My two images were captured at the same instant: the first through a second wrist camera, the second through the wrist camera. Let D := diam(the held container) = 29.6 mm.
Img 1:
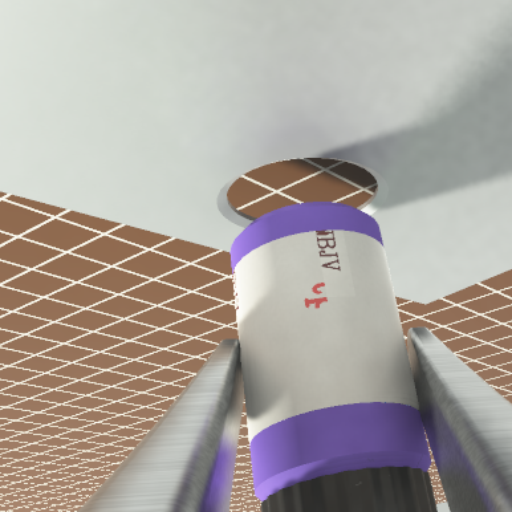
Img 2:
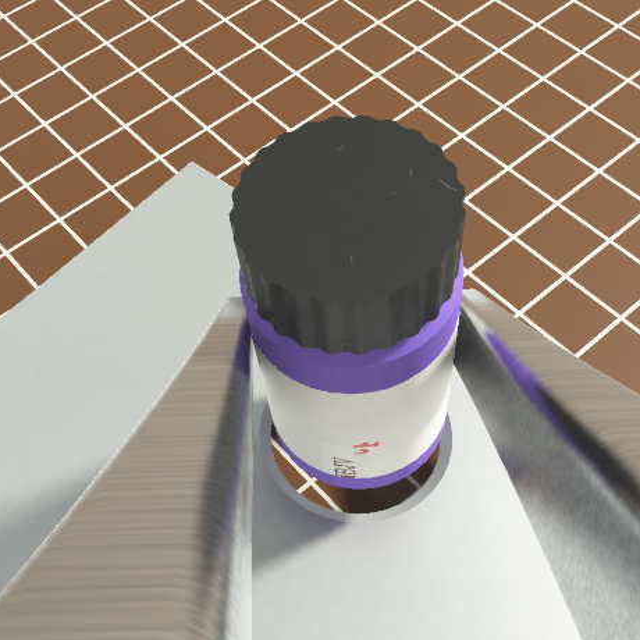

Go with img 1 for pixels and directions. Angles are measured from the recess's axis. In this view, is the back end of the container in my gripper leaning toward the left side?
No

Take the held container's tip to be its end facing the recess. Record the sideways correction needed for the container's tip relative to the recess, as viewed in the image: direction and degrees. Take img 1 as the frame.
Right, 5°

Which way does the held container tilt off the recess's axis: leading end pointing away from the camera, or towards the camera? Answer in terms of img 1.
away

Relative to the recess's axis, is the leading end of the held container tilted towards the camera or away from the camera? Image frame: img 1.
away
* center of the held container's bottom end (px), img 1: x=304, y=234
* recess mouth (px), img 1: x=303, y=199
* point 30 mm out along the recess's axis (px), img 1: x=314, y=349
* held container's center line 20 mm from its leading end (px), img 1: x=320, y=333
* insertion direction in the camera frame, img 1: [-0.07, -0.80, 0.59]
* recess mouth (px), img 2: x=355, y=432
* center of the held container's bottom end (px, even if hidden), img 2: x=358, y=412
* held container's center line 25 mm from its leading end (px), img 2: x=354, y=342
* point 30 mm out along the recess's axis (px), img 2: x=363, y=342
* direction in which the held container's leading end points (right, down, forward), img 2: [0.13, 0.49, 0.86]
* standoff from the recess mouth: 7.8 mm
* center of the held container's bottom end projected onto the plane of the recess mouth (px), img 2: x=356, y=433
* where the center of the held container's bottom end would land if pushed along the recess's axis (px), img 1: x=301, y=198

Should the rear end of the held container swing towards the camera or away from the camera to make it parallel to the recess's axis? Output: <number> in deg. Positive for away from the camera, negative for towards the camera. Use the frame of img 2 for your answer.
4

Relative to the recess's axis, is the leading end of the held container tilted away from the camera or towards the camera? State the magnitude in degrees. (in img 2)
4° away
